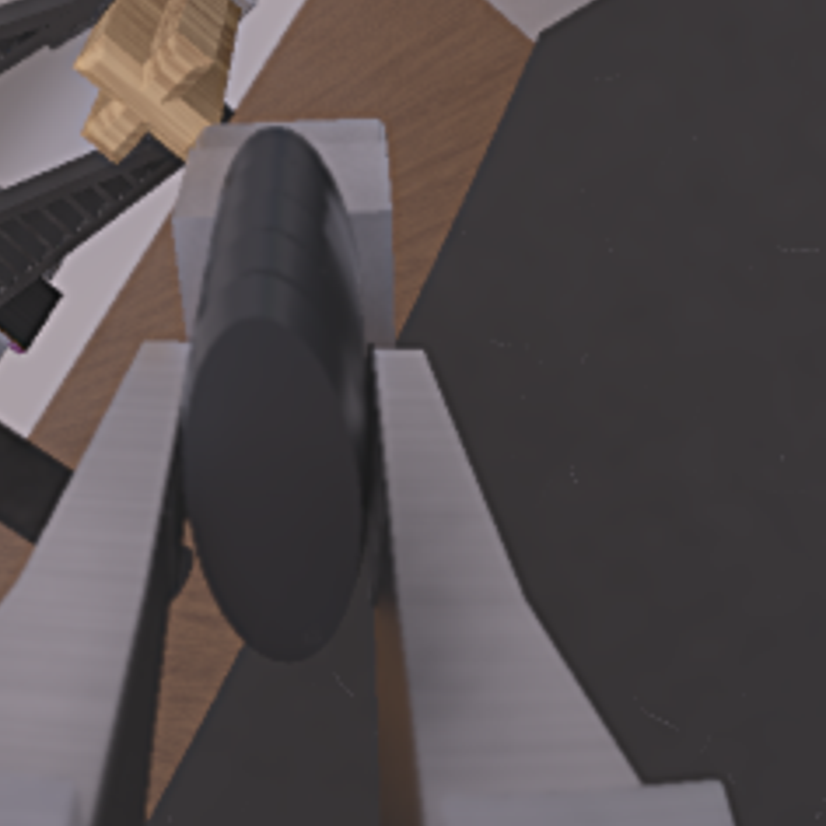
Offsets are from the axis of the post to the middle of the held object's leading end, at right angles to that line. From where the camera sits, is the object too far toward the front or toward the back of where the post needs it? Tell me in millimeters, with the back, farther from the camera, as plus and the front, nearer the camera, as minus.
+10.9 mm

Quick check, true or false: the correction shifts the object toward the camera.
True

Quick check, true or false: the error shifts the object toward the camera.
False

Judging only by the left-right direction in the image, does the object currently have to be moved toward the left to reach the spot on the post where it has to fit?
Yes

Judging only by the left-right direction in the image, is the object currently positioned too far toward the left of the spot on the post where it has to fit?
No

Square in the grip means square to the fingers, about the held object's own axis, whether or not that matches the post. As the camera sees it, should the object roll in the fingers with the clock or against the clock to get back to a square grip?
with the clock

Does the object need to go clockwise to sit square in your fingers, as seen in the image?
Yes

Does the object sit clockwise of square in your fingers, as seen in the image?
No
